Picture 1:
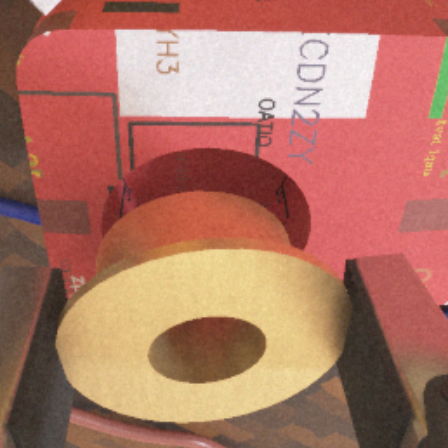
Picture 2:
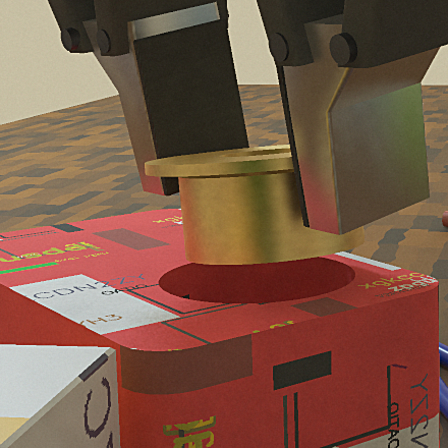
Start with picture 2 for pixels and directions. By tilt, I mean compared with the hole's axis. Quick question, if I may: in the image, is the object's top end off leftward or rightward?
It is off 3° leftward.

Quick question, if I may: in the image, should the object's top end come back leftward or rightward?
It should come back 3° rightward.

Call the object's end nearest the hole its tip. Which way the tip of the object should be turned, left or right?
It should be turned to the left.

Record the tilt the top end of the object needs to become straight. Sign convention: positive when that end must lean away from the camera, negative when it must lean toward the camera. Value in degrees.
-5°

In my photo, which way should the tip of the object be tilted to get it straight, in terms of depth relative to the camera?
Away from the camera

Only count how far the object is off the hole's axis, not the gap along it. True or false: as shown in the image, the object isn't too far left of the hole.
True

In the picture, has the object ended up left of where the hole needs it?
No

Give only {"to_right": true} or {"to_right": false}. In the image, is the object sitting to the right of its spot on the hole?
{"to_right": true}
